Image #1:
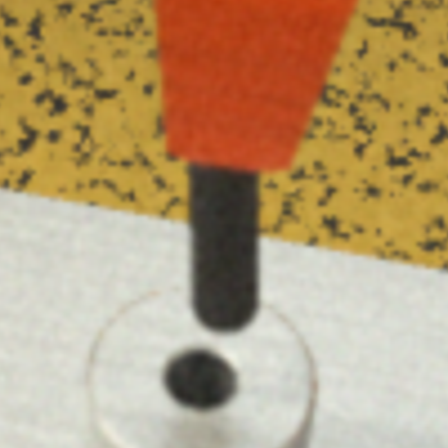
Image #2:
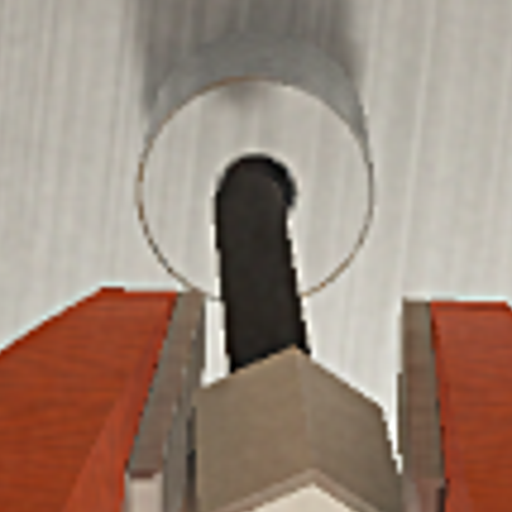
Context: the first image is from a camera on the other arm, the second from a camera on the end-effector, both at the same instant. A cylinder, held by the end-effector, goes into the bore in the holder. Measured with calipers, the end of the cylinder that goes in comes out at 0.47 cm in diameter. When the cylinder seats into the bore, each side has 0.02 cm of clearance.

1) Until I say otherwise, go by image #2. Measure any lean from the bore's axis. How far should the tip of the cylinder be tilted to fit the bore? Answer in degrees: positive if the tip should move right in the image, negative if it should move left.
+3°
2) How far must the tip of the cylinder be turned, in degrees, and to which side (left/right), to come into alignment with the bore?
3 degrees, right
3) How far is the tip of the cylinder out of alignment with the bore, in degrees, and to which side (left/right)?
3 degrees, left
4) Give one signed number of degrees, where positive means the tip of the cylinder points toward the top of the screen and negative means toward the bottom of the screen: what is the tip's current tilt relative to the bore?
3
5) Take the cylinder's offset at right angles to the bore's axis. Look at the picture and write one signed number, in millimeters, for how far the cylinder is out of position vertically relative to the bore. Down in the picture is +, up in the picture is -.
-1.1 mm
